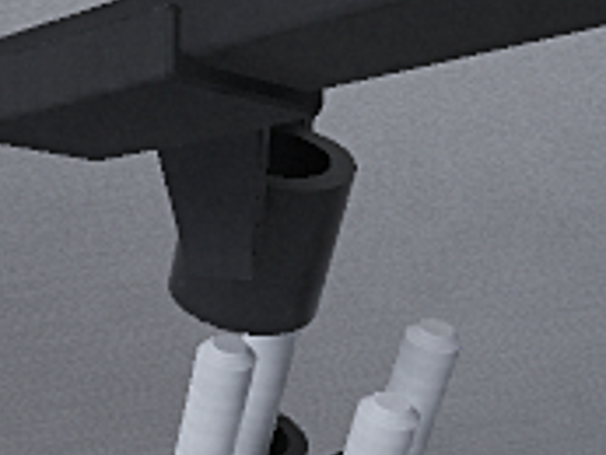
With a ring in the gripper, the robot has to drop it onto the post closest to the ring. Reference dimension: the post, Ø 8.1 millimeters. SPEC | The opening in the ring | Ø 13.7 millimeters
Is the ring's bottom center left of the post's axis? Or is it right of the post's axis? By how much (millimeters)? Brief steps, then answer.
Bottom at (242, 296), post at (229, 343)
Gap along the axis ≈ 6.9 mm
Pushed straight on, it lands at (231, 341)
Its miss has a component of 1.2 px right
Scale that way ≈ 7.48 px/mm
Offset = 1.2 / 7.48 = 0.2 mm
=> right, 0.2 mm
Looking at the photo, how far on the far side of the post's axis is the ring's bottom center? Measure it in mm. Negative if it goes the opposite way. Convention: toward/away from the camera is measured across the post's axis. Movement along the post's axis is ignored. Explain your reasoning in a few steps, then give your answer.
Bottom at (242, 296), post at (229, 343)
Gap along the axis ≈ 6.9 mm
Pushed straight on, it lands at (231, 341)
Its miss has a component of 3.2 px away from the camera
Scale that way ≈ 3.77 px/mm
Offset = 3.2 / 3.77 = 0.8 mm
=> 0.8
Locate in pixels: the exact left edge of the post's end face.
(212, 340)
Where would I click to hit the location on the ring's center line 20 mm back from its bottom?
(275, 156)
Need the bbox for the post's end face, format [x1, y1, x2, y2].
[212, 334, 247, 353]
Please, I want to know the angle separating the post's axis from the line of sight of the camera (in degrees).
60°
